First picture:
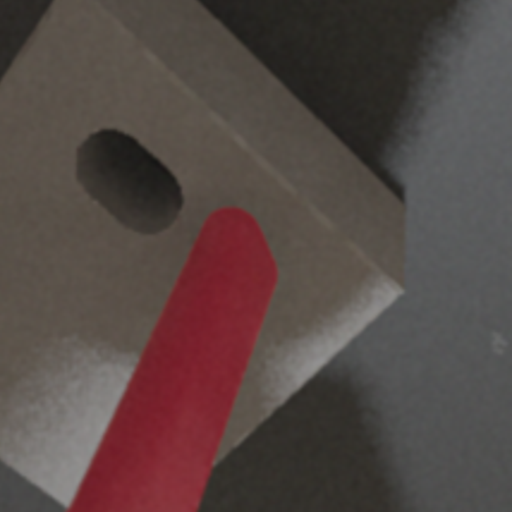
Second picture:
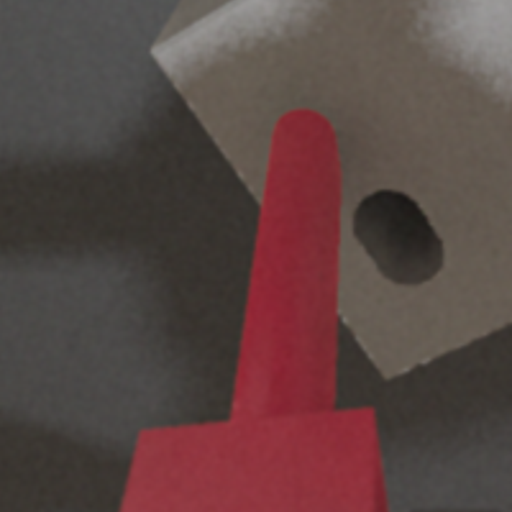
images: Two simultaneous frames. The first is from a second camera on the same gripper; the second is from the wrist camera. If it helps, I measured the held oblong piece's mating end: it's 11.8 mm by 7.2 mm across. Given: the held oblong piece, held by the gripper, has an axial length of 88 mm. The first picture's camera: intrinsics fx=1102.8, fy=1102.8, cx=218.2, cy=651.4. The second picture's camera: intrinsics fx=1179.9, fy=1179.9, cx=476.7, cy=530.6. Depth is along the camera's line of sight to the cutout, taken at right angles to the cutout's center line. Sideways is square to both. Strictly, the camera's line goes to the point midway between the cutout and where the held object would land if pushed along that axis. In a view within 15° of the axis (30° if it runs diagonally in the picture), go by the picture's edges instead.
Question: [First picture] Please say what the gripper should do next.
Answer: Tilt the held oblong piece's tail end 3° to the right and 4° nearer to the camera, pivoting on its tip. Turn it 25° anticlockwise, as seen from its tail end. Move the held oblong piece 14.8 mm to the left and 1.7 mm nearer to the camera. Then guide it straight in.
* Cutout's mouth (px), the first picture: x=129, y=183
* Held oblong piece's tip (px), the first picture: x=240, y=254
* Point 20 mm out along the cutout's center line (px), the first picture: x=92, y=260
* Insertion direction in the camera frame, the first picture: [0.13, -0.69, 0.71]
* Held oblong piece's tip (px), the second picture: x=307, y=159
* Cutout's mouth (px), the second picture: x=399, y=239
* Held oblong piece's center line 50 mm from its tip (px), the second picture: x=285, y=413
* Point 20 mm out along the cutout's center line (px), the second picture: x=386, y=328
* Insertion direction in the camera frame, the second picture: [0.02, -0.67, 0.74]
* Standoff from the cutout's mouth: 1.9 mm
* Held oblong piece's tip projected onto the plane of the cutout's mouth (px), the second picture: x=309, y=152
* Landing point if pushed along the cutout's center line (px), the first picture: x=242, y=247

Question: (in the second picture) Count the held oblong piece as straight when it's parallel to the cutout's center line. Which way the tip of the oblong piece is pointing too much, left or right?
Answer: It points too much to the left.

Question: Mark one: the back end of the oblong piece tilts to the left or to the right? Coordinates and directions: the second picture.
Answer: right
